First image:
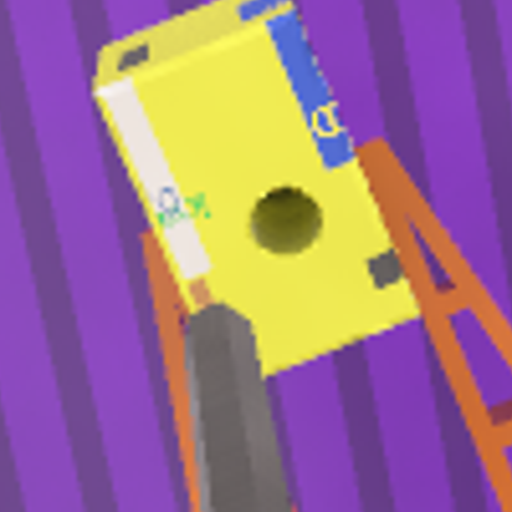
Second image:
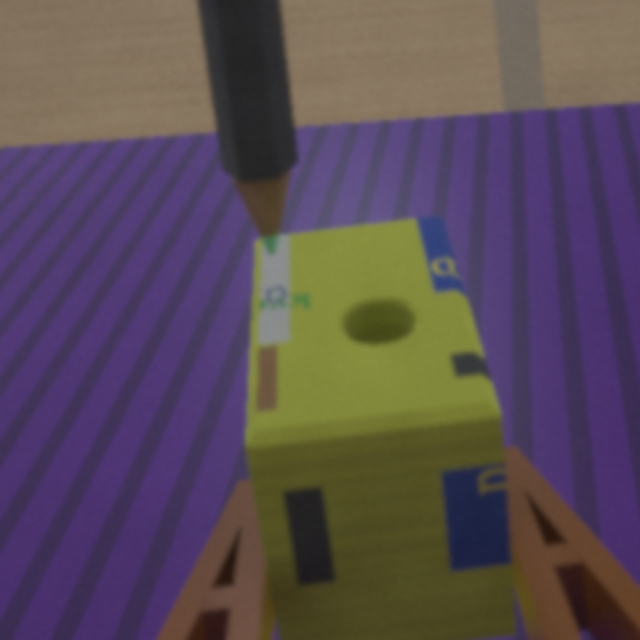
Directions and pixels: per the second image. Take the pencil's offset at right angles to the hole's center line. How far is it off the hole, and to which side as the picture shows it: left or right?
10 mm to the left
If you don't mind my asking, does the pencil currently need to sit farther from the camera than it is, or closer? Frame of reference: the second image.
farther
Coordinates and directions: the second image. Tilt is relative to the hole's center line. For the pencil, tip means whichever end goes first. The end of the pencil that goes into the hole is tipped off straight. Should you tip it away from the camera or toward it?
toward
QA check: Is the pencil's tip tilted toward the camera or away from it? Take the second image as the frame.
The tip is tilted 2° away from the camera.
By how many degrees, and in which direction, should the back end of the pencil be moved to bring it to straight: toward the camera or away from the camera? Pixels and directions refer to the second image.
2°, away from the camera
